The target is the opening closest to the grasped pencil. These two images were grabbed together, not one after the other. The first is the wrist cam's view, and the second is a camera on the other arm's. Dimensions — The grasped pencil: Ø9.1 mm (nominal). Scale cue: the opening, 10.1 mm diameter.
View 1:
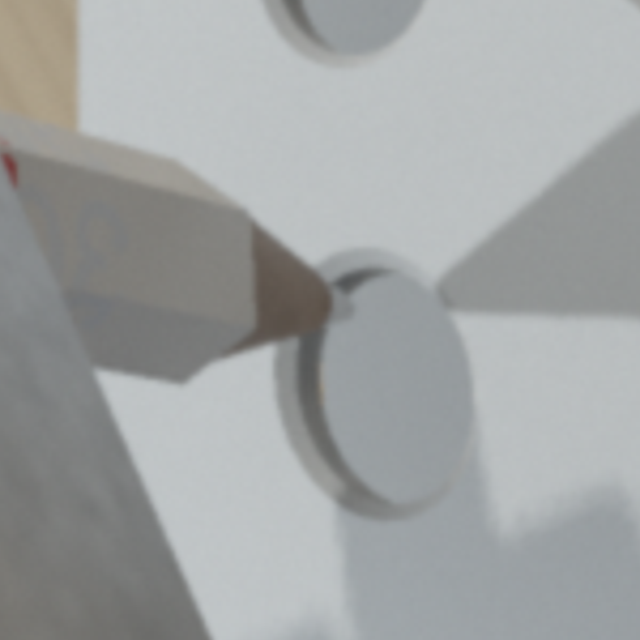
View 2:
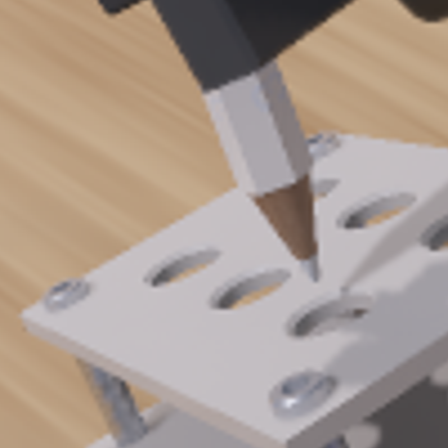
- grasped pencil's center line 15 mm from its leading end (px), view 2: (272, 163)
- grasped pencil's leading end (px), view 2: (316, 280)
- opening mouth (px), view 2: (331, 311)
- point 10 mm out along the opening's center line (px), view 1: (242, 350)
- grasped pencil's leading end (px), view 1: (347, 308)
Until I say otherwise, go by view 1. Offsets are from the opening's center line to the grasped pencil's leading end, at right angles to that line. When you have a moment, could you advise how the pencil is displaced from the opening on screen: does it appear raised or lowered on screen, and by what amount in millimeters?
Raised, 3 mm
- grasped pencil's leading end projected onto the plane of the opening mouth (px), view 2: (326, 303)
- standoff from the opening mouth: 3 mm
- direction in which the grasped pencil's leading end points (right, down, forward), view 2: [0.33, 0.91, 0.24]
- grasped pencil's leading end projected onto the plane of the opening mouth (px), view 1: (384, 318)
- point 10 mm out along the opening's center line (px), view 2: (297, 234)
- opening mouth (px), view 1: (372, 379)
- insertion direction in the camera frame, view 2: [0.37, 0.90, 0.24]
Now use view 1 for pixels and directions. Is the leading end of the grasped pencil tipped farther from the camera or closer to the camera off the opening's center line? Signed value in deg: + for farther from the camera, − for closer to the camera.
+2
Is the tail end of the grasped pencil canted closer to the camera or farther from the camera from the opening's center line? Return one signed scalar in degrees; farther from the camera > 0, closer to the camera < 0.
-2
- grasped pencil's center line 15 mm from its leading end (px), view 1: (154, 263)
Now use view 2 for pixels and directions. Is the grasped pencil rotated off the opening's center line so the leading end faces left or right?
left
